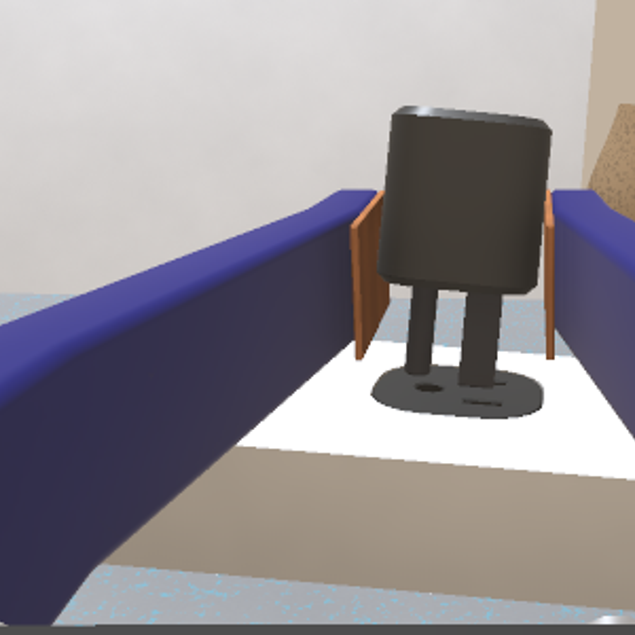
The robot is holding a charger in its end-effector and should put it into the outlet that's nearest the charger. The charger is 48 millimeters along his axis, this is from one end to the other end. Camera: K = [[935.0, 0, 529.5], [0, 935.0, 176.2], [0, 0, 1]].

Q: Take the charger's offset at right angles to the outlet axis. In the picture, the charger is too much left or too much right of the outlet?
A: Too much left
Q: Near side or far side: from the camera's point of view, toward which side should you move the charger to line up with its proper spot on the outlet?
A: Far side
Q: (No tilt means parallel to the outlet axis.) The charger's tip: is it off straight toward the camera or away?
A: Toward, by 5.6°.
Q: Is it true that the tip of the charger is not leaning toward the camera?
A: No
